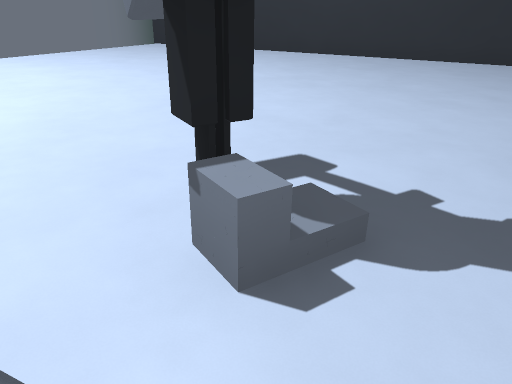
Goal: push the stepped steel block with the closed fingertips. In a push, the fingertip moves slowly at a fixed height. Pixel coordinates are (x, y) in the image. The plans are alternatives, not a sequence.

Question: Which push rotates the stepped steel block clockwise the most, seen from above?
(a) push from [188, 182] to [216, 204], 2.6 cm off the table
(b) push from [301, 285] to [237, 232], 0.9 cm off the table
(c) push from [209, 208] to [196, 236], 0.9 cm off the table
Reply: (b)

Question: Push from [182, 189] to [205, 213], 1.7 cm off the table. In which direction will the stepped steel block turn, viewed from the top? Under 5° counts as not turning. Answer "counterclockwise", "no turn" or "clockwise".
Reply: counterclockwise

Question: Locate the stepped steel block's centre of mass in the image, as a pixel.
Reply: [265, 219]

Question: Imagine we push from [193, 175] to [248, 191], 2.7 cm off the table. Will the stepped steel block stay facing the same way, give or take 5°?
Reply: Yes

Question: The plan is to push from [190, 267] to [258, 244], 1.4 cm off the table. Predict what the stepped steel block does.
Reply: It slides, and turns counterclockwise by about 5° (seen from above).

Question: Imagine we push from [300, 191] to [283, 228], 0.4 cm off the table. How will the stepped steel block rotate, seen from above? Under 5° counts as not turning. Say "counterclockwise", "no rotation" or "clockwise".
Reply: clockwise
